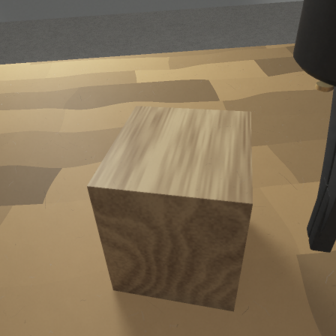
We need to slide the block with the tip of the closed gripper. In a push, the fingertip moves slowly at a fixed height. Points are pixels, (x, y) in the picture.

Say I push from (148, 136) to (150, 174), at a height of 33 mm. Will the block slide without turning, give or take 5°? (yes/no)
no

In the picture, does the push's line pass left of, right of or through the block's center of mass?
Left of it

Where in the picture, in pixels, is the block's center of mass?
(181, 201)

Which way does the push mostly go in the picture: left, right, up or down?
down
